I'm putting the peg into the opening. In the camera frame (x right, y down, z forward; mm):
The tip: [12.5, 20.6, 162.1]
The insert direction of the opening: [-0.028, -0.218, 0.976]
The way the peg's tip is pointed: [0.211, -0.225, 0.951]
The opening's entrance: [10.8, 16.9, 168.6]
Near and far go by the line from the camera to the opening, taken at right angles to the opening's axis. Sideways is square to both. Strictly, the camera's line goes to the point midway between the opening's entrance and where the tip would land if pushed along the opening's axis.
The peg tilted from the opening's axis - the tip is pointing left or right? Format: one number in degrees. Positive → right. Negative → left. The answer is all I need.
13.4
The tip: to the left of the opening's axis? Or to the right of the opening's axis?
right
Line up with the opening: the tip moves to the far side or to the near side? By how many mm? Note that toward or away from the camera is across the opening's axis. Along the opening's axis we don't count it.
2.5 mm to the near side
